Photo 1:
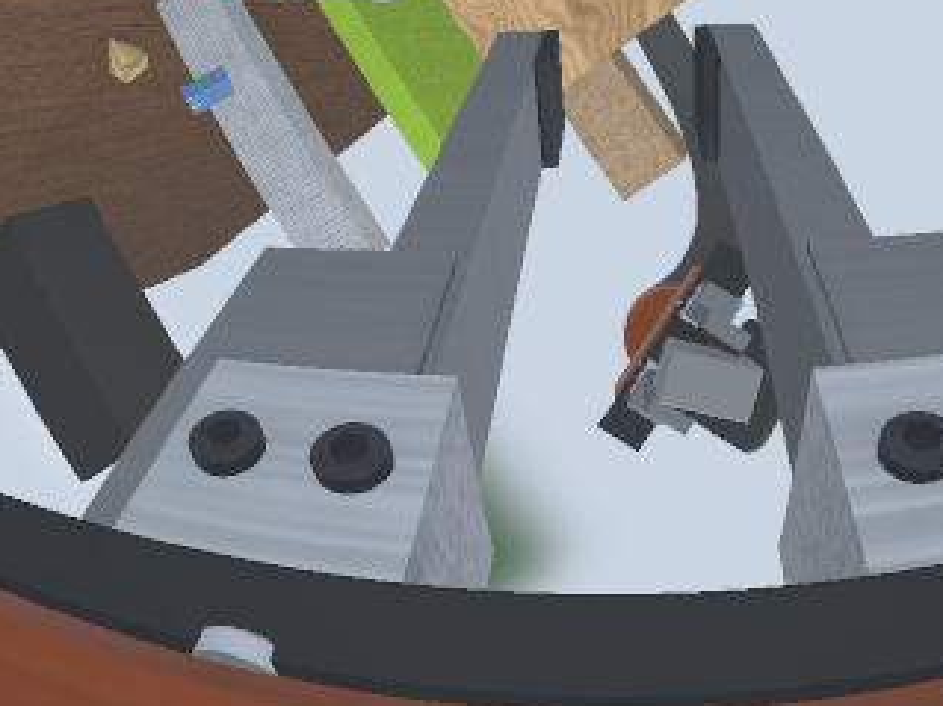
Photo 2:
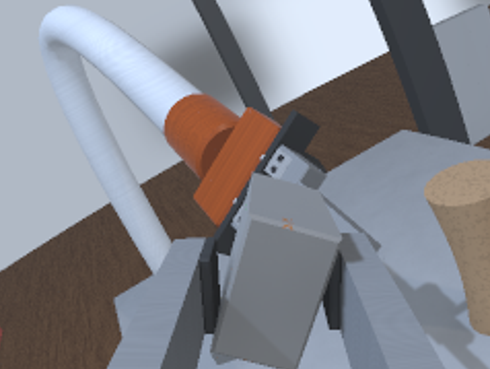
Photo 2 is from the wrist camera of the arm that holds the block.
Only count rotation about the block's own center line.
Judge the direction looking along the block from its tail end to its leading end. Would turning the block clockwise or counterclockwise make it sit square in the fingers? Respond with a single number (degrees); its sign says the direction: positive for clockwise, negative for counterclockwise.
-18
